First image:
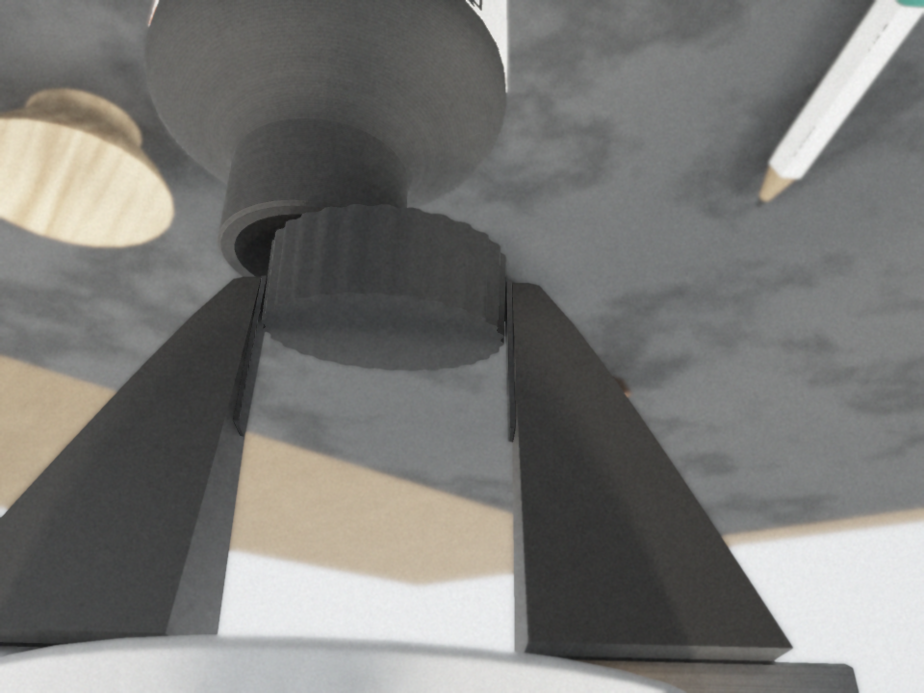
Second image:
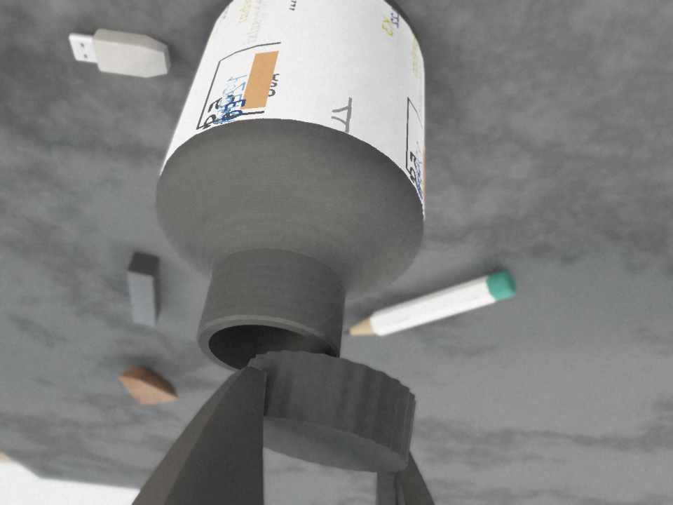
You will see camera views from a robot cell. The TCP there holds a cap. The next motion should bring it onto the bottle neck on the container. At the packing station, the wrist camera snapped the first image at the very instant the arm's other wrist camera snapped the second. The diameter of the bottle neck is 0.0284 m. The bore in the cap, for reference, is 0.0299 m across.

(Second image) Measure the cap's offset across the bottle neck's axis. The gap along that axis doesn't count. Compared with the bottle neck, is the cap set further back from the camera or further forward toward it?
Further back
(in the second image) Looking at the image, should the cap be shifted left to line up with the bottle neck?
Yes
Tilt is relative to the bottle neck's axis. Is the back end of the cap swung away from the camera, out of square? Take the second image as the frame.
Yes
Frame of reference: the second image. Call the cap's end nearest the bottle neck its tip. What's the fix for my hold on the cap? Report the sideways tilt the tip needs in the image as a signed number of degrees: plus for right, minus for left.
-6°
